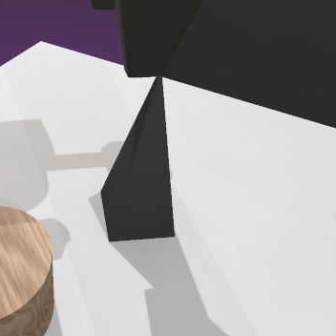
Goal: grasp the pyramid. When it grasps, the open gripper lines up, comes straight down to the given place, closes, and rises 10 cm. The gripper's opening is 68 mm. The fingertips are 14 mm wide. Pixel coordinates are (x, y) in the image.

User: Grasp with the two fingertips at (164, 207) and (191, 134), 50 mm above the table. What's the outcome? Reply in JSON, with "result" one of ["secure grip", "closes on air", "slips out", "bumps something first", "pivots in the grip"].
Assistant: {"result": "slips out"}
